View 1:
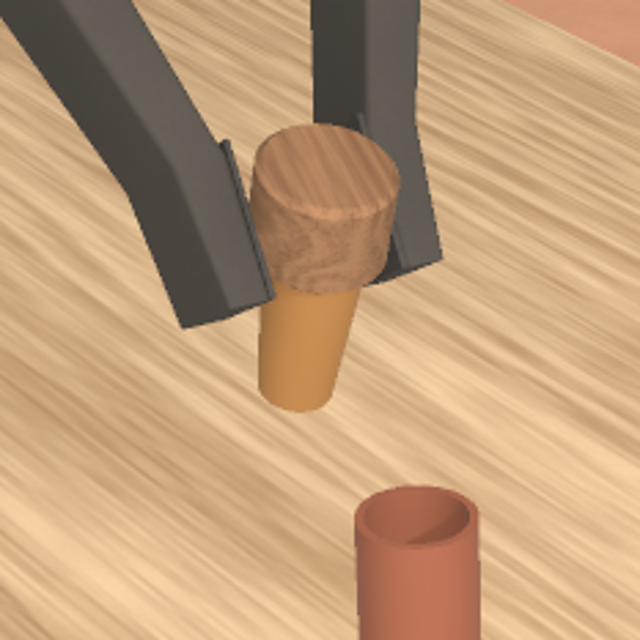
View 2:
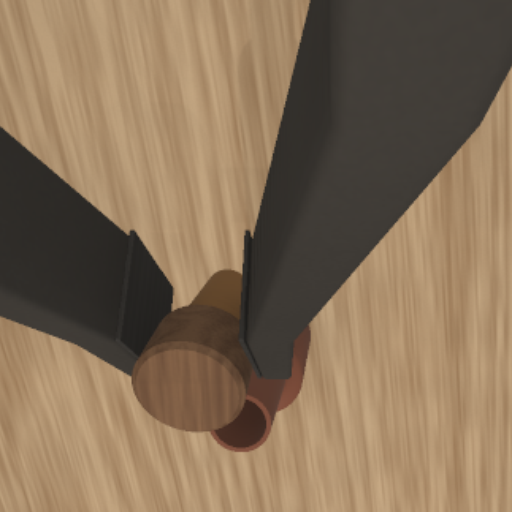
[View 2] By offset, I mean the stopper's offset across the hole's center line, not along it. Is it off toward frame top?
Yes
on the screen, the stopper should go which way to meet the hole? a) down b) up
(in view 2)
a
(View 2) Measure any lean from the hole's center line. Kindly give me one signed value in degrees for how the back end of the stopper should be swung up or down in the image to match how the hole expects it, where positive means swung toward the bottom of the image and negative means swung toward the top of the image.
-19°
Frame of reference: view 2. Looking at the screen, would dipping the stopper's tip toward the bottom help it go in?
Yes
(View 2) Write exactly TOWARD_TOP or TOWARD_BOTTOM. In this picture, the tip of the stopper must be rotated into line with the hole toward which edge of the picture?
TOWARD_BOTTOM
